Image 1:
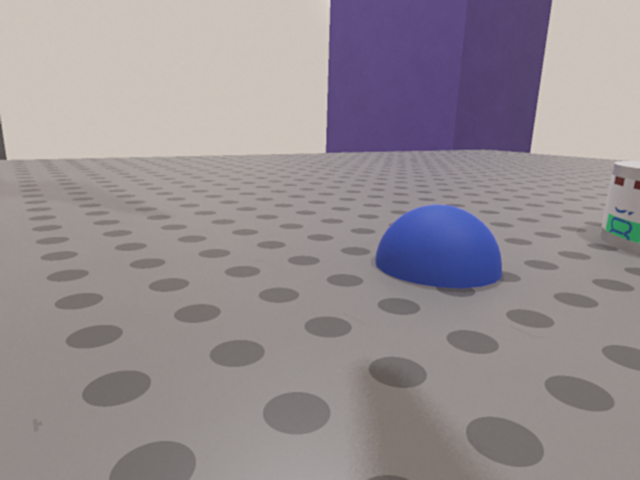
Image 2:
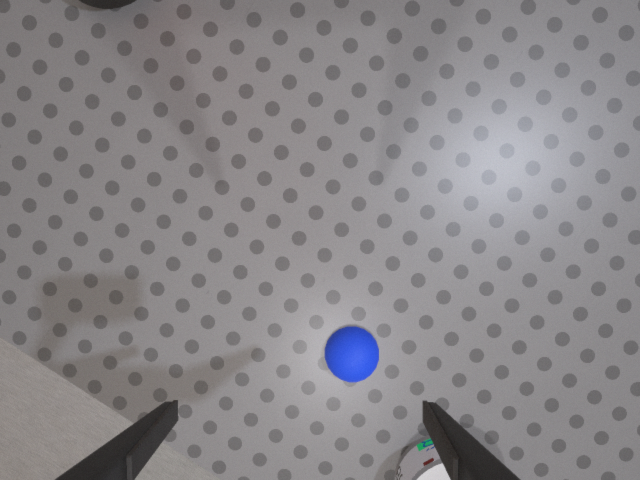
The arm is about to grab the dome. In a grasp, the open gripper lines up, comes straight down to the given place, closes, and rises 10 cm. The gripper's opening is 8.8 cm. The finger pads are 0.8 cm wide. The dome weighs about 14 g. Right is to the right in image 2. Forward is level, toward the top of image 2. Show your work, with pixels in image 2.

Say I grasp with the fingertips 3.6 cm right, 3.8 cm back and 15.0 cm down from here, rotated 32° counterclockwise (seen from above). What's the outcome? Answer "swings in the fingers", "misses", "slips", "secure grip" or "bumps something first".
Open fingertips: (312, 386) and (408, 327)
Their height above the table: 1.5 cm
Way in: clear.
The fingers overlap it by 0.7 cm from their tips.
They meet a corner or a slope.
That's too steep for friction to hold.
Answer: slips
